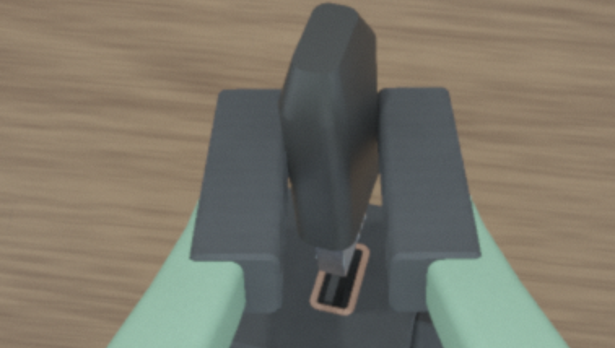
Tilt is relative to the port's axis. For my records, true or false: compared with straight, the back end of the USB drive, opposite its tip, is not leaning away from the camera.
True
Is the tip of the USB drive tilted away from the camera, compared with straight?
Yes
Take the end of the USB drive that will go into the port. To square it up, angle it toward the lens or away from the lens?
Toward the lens
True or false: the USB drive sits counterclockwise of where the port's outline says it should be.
False.
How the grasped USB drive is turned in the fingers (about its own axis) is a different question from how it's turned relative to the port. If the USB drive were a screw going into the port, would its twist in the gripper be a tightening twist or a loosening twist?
It would be a tightening twist of 18 degrees.
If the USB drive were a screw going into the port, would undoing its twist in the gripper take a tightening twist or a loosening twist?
It would take a loosening twist of 18 degrees.
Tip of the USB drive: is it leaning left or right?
Right.
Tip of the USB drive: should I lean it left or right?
Left.
